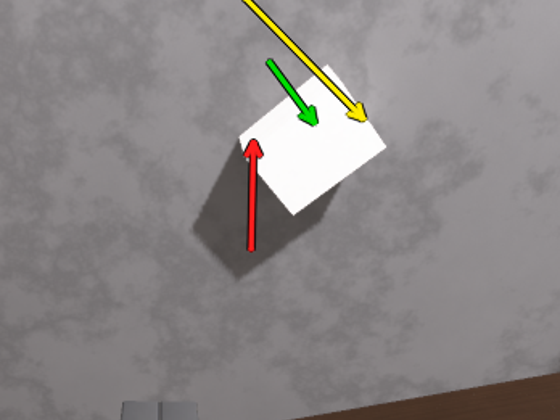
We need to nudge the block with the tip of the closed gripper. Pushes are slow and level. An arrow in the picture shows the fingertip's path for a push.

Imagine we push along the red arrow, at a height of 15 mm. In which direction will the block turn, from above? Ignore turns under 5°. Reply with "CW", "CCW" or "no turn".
CW
